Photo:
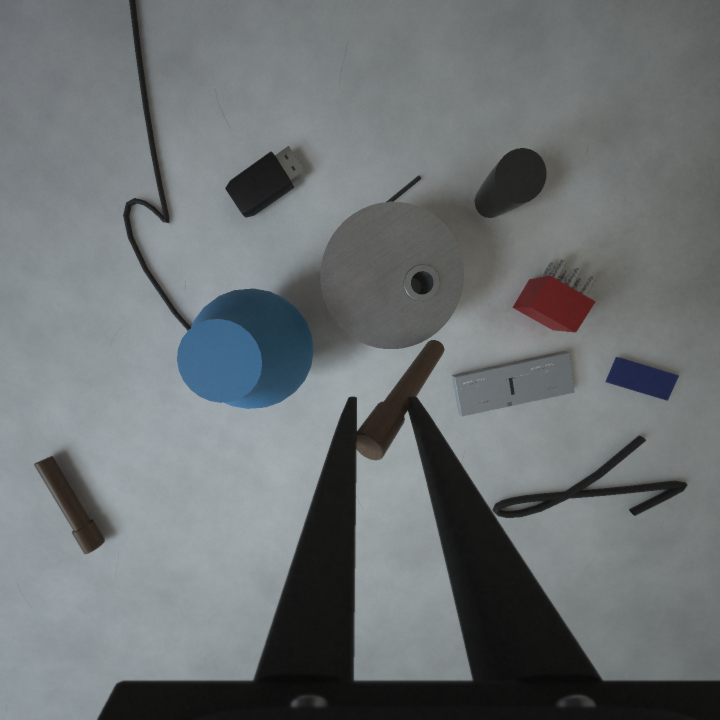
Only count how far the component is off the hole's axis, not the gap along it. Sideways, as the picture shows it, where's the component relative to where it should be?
Too far right

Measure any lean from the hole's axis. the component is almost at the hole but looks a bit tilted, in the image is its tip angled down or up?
its tip is angled up.

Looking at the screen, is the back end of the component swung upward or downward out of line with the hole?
downward

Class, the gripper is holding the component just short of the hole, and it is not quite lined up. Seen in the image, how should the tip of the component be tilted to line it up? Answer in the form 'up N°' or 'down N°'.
down 22°

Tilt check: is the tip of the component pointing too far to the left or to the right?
right

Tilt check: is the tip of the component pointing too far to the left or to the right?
right

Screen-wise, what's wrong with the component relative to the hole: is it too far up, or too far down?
It's too far down on the screen.

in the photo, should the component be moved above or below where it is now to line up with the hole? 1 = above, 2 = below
1

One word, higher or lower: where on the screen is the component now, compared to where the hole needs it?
lower
